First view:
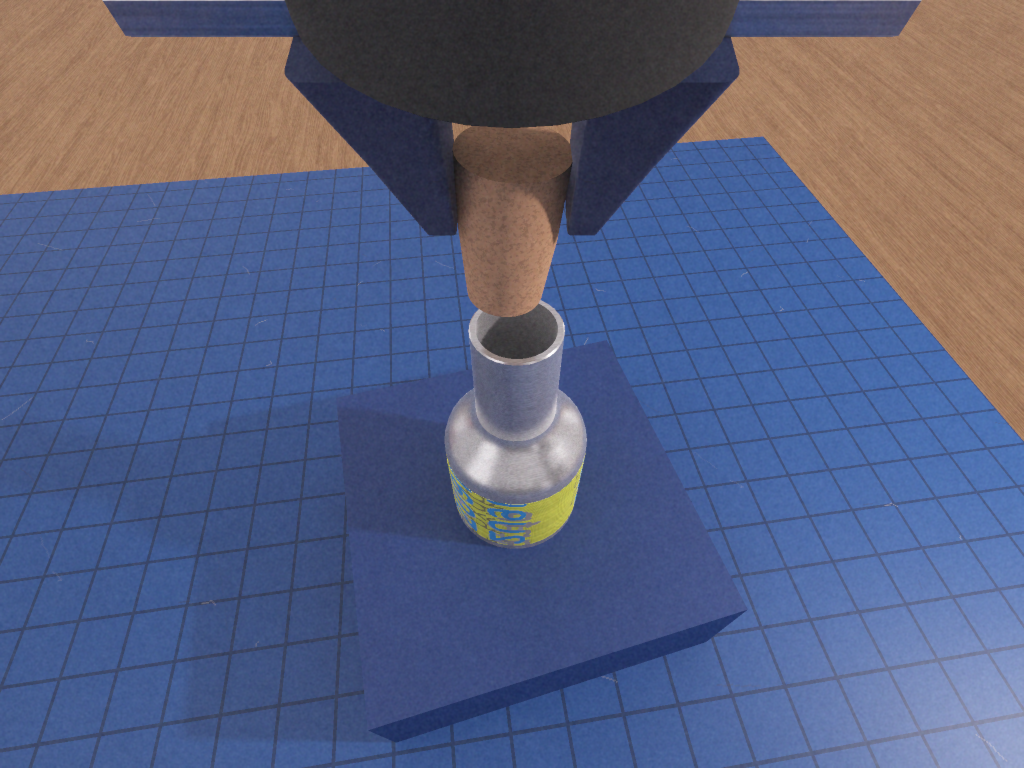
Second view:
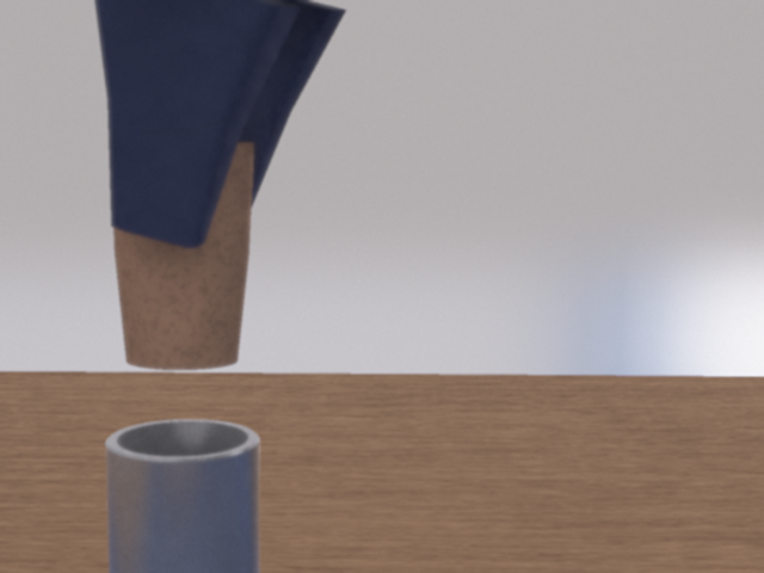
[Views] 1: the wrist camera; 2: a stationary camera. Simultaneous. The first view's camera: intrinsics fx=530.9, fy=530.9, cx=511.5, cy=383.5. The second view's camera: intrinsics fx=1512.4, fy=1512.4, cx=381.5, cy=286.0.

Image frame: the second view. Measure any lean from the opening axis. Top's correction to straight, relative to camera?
3° toward the camera.
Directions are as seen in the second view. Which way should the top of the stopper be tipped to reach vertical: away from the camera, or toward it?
toward
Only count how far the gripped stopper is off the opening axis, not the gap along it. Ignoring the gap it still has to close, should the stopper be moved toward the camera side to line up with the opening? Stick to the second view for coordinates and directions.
No
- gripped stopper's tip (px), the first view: (504, 290)
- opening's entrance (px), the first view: (516, 327)
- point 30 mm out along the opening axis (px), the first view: (517, 243)
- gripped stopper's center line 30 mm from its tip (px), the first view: (511, 189)
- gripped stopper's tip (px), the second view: (182, 360)
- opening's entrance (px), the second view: (182, 438)
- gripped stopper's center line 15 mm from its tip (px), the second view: (182, 278)
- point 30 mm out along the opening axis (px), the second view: (180, 277)
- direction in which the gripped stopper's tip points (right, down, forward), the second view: [-0.02, 0.99, 0.11]
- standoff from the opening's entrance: 15.4 mm
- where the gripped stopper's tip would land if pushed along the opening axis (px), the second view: (183, 443)
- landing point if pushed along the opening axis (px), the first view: (505, 330)
